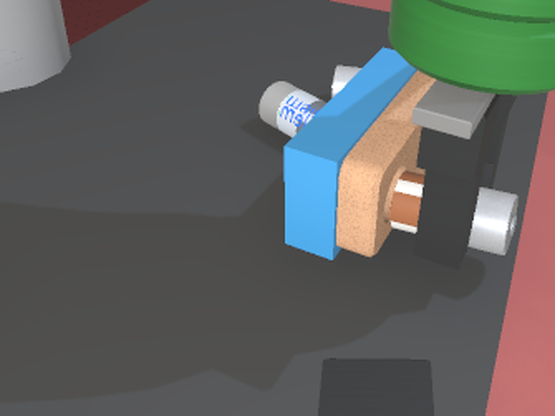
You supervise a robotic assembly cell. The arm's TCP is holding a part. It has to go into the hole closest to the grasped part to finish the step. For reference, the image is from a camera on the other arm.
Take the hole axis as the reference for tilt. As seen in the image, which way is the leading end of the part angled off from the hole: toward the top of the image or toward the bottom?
bottom
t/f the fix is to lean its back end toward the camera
false
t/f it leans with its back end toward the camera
true
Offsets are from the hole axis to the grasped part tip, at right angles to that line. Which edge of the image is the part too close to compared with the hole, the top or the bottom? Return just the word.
bottom
